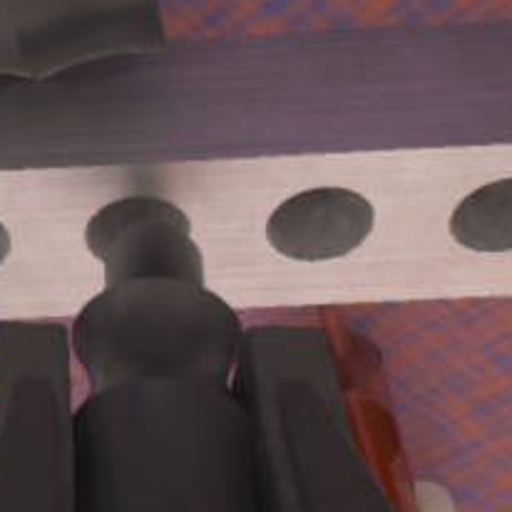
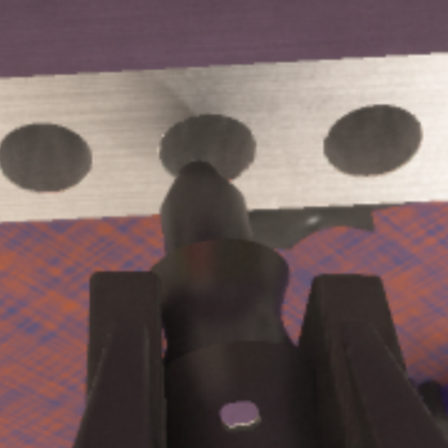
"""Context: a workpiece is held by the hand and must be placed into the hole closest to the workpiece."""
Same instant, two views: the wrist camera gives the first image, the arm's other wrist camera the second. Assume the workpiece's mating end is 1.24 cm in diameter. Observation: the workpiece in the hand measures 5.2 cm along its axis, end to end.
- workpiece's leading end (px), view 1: [151, 228]
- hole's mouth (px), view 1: [137, 235]
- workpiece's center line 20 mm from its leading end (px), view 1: [156, 340]
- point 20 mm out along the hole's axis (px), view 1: [151, 353]
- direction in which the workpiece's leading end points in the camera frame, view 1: [0.07, -0.57, 0.82]
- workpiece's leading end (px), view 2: [196, 173]
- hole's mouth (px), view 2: [207, 151]
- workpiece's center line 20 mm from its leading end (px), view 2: [215, 285]
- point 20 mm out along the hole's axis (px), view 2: [218, 254]
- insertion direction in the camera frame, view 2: [0.00, -0.63, 0.77]
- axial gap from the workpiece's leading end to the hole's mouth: 2 mm
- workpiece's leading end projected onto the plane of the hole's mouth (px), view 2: [196, 166]
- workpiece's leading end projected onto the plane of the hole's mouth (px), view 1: [150, 219]
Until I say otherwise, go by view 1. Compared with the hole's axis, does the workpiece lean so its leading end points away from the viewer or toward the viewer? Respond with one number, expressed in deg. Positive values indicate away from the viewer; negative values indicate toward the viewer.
5
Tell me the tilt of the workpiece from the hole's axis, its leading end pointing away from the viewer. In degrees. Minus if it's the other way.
5
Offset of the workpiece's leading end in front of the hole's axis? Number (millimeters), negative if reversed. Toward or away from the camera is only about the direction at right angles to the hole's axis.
3
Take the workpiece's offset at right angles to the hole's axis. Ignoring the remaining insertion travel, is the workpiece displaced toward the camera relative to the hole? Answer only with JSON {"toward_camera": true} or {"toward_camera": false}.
{"toward_camera": true}
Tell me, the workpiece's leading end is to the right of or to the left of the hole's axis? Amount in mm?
2 mm right
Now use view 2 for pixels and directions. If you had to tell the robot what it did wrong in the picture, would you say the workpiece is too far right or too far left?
I'd say it's too far left.
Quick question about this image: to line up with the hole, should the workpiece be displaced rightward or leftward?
It should be displaced rightward.
